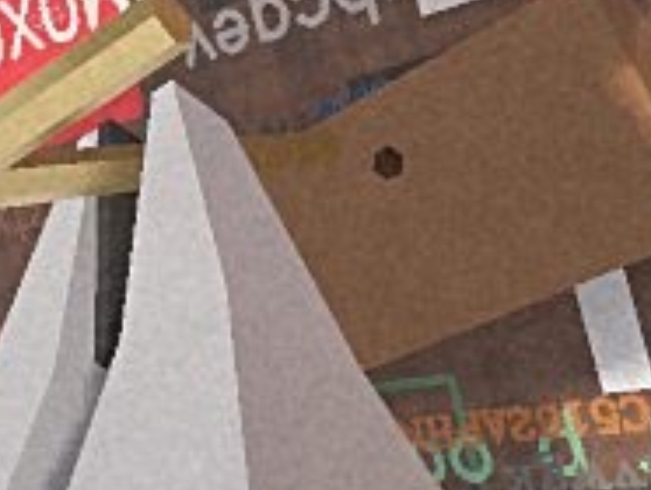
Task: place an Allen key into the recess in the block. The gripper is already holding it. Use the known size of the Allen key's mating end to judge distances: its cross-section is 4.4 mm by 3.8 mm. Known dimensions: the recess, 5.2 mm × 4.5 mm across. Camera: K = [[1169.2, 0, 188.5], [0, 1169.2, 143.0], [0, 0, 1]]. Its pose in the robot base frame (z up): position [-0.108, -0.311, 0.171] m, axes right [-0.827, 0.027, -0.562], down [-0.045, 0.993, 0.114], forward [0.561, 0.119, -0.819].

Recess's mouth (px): (388, 163)
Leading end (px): (327, 147)
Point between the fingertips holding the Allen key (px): (153, 124)
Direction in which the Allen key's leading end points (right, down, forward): [0.52, -0.04, 0.85]
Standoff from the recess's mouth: 25.3 mm
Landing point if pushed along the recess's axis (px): (410, 127)
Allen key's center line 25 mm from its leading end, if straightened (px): (218, 175)
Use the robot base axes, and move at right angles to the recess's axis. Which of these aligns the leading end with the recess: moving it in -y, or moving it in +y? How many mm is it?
5.4 mm +y
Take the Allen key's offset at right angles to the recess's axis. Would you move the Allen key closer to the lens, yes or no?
No
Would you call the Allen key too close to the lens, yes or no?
Yes
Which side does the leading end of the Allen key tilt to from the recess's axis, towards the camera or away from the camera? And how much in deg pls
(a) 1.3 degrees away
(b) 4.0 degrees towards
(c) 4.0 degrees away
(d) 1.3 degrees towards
c
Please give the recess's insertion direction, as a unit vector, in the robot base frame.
[0.00, 0.00, -1.00]
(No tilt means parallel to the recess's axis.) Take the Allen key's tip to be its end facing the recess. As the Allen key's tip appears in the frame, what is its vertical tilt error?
Tip tilted down
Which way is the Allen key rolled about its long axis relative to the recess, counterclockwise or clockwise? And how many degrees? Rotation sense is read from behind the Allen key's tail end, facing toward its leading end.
Can't tell exactly from this view: somewhere between 9.0 degrees clockwise and 21.0 degrees counterclockwise. A closer look or another angle would help.
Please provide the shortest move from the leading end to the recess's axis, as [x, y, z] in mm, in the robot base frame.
[3.5, 5.4, 0.0]
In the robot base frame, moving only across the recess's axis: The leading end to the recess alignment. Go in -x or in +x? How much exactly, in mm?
3.5 mm +x
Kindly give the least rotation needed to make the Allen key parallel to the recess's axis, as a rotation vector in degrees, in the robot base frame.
[-4, 3, 0]
